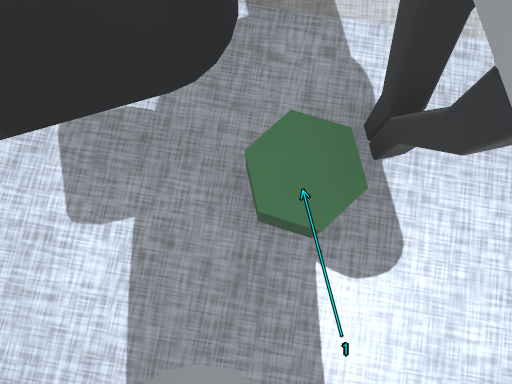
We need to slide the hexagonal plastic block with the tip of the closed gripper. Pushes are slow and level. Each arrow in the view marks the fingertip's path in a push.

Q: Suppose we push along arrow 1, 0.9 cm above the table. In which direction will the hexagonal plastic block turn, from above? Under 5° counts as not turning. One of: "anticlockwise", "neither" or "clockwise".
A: neither
